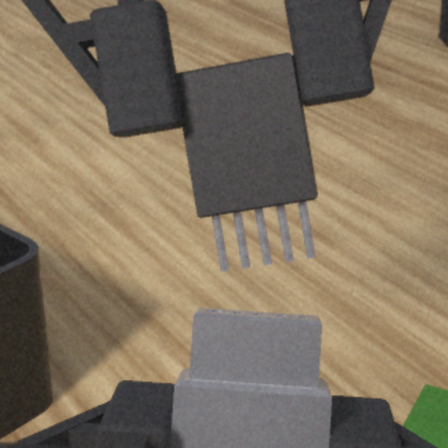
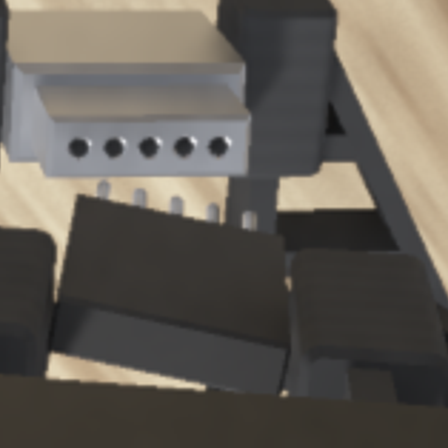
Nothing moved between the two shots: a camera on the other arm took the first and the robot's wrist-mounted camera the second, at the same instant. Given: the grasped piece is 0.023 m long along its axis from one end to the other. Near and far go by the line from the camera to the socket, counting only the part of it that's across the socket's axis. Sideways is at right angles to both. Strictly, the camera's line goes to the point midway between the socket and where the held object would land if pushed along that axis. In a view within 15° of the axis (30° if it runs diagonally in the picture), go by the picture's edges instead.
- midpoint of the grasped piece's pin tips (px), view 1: (267, 264)
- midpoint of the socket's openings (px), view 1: (258, 314)
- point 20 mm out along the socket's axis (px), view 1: (269, 142)
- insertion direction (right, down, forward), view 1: [-0.07, 1.00, -0.01]
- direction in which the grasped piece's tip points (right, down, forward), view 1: [0.17, 0.99, 0.00]
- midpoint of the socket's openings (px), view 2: (149, 147)
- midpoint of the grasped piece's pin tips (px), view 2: (176, 202)
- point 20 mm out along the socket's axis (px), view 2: (213, 254)
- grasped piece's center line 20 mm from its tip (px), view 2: (169, 325)
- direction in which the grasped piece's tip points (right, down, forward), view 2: [0.06, -0.12, 0.99]
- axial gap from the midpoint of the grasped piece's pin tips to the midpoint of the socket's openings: 6.0 mm
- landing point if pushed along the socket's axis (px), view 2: (158, 172)
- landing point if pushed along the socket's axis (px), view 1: (264, 317)
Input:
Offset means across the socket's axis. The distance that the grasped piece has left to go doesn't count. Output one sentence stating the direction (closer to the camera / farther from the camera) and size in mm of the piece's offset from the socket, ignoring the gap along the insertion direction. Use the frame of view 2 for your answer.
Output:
The piece is 1.9 mm farther from the camera.
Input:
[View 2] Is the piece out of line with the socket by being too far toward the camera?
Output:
No
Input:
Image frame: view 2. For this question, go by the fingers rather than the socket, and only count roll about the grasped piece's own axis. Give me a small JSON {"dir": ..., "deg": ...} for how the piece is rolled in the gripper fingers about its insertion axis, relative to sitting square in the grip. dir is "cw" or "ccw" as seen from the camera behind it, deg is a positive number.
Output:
{"dir": "cw", "deg": 8}
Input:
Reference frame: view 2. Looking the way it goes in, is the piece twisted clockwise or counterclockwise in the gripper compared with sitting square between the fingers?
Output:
It's twisted clockwise in the gripper.
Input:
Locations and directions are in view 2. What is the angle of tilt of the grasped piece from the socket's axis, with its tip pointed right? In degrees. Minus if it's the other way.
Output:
11
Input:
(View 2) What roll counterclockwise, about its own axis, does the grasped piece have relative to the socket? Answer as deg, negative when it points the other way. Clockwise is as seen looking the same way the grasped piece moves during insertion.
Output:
-8
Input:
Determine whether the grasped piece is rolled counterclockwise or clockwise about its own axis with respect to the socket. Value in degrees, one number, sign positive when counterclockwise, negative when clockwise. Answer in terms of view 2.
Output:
-8
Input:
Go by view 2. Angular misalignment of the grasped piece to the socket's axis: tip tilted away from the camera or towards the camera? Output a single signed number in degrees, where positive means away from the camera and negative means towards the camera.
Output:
7
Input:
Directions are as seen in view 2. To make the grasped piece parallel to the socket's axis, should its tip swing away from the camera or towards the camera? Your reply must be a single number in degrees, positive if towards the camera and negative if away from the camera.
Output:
7
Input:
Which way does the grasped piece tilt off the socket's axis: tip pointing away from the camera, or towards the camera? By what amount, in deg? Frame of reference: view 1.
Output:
away, 1°
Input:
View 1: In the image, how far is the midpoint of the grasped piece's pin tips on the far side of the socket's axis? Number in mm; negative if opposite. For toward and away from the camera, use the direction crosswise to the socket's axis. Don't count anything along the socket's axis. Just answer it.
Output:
-1.8
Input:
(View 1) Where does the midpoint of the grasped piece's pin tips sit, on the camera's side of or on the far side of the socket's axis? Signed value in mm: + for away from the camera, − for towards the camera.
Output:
-1.8
